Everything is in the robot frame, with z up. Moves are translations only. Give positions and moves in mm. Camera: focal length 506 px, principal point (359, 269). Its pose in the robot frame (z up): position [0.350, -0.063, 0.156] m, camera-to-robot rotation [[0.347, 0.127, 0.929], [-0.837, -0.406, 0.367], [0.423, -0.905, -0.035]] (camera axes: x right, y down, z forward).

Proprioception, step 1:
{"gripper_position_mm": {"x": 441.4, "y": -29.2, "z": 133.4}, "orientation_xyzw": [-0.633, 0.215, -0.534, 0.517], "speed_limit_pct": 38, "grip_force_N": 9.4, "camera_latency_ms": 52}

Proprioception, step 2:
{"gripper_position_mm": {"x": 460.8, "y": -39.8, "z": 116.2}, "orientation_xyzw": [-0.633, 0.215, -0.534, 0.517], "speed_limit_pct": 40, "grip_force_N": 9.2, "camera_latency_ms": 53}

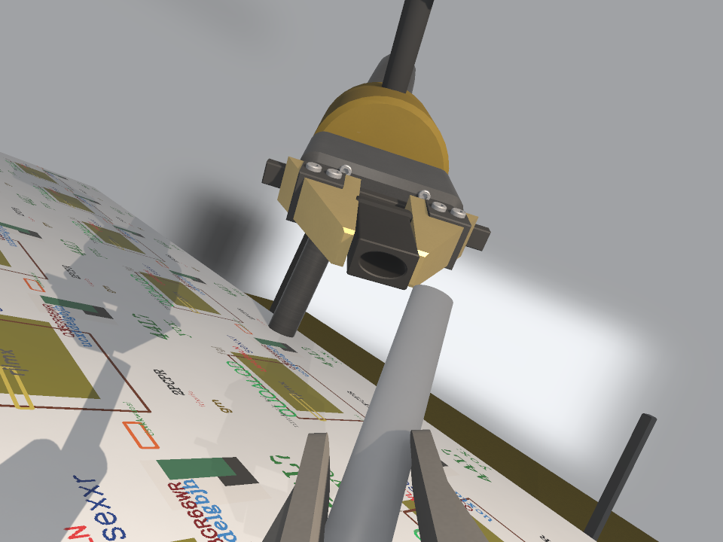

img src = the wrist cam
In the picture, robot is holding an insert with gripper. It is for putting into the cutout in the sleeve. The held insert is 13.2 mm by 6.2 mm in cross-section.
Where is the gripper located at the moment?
{"x": 460.8, "y": -39.8, "z": 116.2}

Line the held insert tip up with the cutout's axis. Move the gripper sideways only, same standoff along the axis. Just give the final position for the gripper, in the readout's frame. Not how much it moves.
{"x": 451.2, "y": -25.5, "z": 116.2}
